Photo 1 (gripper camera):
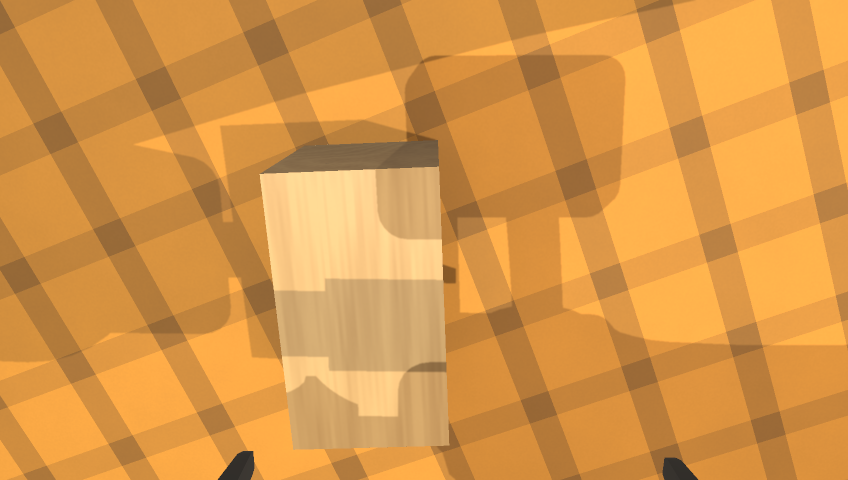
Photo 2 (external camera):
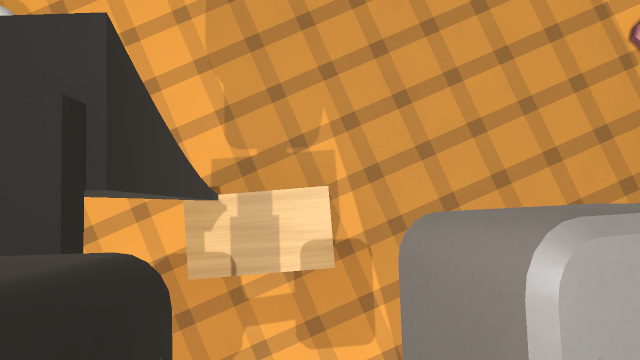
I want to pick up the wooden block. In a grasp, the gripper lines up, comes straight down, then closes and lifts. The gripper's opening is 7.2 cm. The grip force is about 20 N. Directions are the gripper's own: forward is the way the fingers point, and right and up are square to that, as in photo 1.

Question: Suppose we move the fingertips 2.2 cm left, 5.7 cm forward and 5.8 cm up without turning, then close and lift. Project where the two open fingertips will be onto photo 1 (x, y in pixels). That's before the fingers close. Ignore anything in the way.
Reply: (214, 102) and (512, 104)

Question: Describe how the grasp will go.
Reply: The fingers miss it, and close on air.

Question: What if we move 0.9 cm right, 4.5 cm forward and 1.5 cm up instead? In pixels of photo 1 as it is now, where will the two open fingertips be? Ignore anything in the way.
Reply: (339, 287) and (639, 291)

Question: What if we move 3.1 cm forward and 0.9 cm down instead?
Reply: (295, 410) and (609, 414)

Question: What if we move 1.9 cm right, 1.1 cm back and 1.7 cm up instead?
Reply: (349, 412) and (833, 419)

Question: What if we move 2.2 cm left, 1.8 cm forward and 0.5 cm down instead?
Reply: (173, 422) and (520, 427)

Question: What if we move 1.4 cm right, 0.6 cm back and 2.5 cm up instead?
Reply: (318, 349) and (785, 355)
